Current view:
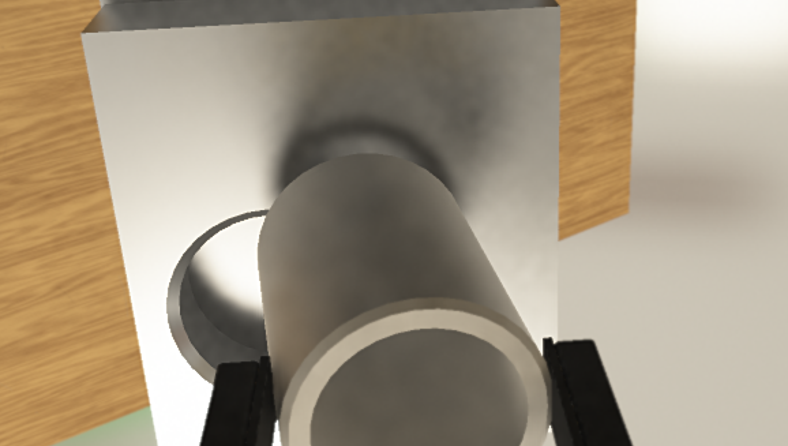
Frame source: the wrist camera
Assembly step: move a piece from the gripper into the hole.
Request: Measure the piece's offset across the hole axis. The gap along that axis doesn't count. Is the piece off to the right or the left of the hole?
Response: It's off to the right.
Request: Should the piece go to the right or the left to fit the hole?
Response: It should go to the left.
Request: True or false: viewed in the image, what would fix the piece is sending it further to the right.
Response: False
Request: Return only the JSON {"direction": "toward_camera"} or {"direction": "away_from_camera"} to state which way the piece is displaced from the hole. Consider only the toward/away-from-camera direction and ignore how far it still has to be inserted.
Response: {"direction": "toward_camera"}
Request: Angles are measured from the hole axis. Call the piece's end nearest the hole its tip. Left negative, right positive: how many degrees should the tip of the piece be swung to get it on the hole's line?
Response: 7°
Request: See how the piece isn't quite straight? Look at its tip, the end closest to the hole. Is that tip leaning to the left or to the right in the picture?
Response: Left
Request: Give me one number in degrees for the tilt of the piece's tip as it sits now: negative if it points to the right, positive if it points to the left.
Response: +7°
